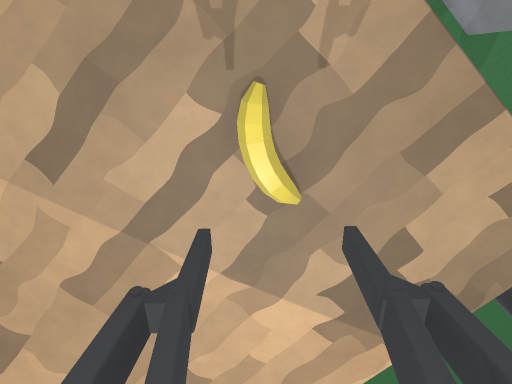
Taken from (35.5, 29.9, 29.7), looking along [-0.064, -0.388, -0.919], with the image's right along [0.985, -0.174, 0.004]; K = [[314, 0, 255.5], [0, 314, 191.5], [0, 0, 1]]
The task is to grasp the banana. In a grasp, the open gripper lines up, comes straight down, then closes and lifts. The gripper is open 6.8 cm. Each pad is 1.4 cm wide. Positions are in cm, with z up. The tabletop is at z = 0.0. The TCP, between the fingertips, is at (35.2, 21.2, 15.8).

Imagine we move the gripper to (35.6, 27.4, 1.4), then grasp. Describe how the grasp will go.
It slips out of the fingers as they lift.

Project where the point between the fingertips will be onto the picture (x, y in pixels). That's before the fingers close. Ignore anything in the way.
(259, 88)
